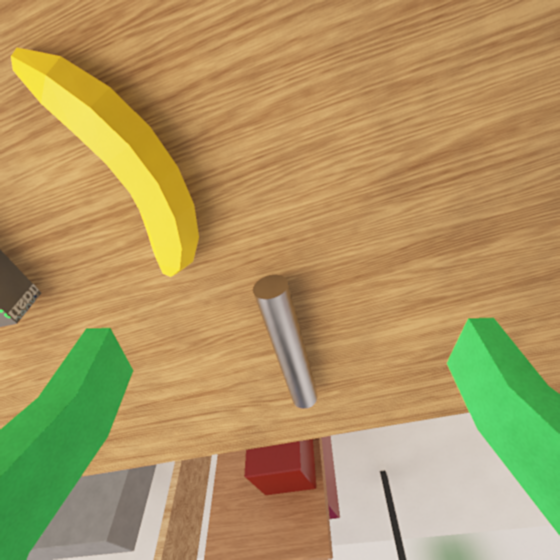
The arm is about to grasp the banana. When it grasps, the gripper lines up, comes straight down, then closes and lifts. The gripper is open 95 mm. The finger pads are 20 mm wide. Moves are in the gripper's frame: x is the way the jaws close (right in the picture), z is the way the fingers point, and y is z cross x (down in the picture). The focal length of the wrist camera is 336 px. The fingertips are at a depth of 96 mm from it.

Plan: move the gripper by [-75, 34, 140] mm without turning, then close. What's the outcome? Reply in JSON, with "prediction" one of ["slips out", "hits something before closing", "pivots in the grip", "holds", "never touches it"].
{"prediction": "holds"}
